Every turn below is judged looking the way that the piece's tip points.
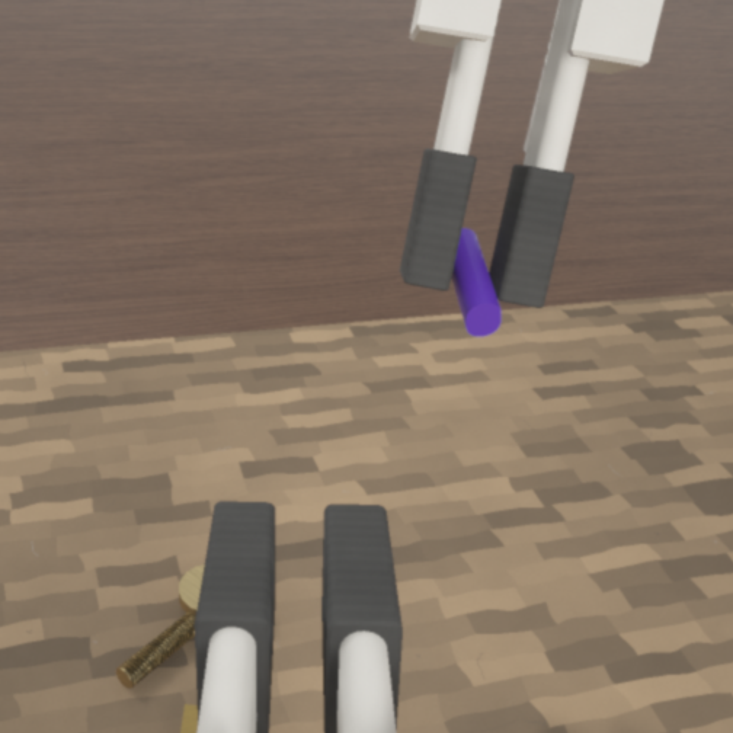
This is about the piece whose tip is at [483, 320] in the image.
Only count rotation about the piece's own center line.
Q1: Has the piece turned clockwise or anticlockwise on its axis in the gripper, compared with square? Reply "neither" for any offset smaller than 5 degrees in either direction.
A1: clockwise
